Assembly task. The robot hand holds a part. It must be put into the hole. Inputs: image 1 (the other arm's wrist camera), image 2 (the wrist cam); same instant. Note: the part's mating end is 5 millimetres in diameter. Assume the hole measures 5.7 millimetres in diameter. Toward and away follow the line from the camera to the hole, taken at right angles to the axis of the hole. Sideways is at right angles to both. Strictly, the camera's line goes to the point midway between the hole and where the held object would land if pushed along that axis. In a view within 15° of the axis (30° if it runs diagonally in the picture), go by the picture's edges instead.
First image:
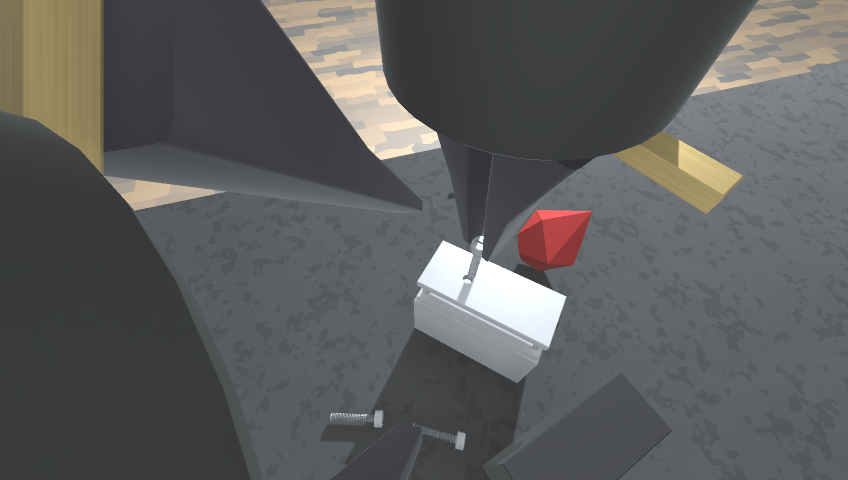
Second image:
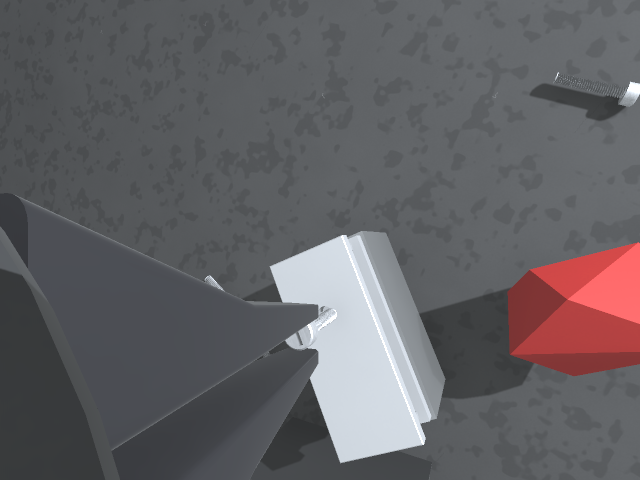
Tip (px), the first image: (471, 275)
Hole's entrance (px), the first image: (467, 279)
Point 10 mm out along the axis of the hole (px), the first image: (469, 270)
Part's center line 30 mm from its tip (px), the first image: (480, 246)
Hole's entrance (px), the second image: (325, 313)
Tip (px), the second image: (331, 314)
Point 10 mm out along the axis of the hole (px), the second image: (315, 318)
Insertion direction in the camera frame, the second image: [0.36, 0.00, 0.93]
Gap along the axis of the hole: 1 mm
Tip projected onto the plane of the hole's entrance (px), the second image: (332, 314)
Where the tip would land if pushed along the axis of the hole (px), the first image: (471, 276)

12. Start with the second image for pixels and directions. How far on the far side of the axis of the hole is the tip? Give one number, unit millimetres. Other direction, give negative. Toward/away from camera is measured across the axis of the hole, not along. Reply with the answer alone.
-2

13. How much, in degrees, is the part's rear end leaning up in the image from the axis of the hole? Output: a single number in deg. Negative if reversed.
-1

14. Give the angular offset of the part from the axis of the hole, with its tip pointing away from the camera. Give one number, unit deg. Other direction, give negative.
2

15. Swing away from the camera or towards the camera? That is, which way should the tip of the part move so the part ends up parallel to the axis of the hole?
Towards

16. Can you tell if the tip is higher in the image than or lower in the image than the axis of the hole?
Lower
